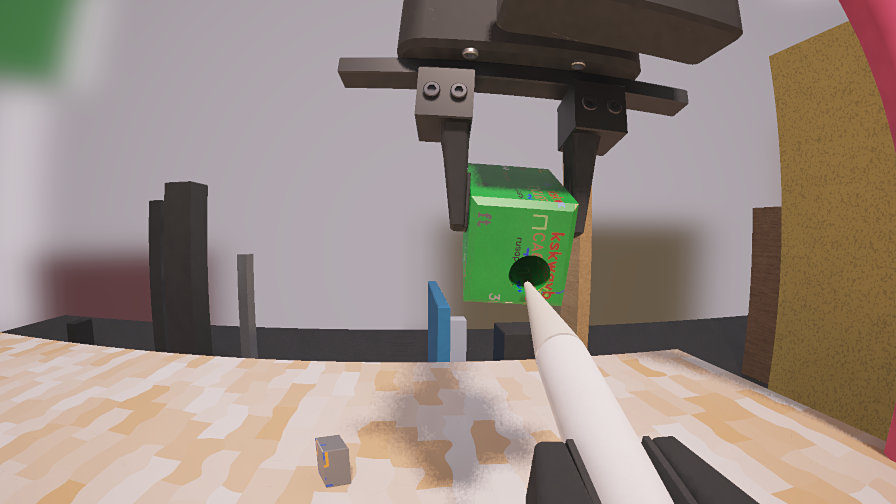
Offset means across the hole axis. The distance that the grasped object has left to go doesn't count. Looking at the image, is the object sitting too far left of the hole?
Yes
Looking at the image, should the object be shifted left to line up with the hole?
No
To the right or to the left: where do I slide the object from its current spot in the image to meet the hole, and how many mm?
To the right, 2 mm
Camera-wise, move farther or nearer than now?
Nearer
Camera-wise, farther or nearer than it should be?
Farther
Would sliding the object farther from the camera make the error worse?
Yes
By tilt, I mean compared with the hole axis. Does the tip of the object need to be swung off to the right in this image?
Yes.
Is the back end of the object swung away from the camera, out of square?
No
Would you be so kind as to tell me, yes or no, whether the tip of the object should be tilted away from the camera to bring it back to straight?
No
